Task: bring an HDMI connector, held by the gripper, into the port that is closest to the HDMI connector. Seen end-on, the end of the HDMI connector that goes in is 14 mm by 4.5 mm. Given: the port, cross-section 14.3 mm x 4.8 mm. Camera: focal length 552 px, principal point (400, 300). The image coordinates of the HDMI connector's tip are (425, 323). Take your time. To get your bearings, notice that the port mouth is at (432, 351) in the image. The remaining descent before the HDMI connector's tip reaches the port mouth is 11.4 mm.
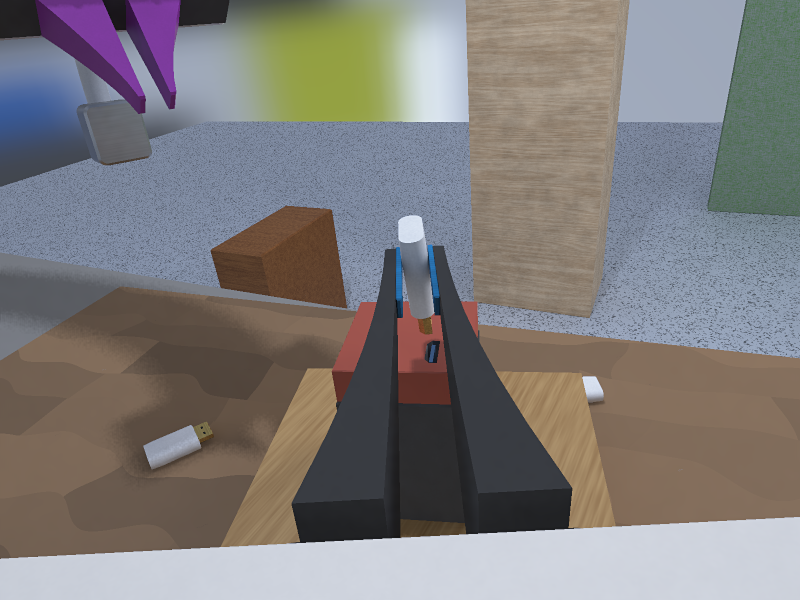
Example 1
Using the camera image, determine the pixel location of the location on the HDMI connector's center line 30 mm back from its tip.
(414, 250)

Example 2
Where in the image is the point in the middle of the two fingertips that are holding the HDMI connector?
(414, 253)

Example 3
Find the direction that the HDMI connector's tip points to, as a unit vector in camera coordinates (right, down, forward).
[0.15, 0.82, 0.55]

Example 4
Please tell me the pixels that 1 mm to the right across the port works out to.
2.7

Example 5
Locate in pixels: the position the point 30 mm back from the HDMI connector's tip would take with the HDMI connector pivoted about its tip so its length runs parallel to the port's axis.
(419, 246)

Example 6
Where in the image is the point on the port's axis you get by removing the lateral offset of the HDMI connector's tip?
(430, 325)

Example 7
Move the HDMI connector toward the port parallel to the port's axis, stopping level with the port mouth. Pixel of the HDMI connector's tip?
(427, 349)

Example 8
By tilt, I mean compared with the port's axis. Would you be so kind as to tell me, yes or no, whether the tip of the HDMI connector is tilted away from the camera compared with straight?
Yes

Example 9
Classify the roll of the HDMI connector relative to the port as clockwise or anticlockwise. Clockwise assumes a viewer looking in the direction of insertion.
Anticlockwise

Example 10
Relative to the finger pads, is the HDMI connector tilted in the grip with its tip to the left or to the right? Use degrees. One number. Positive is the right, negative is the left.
4

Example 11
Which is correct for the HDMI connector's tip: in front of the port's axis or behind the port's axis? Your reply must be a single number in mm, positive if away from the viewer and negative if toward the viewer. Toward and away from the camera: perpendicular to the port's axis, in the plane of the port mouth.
1.4

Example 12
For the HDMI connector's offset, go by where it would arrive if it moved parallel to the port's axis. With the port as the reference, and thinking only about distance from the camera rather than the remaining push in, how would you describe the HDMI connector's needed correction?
Closer to the camera
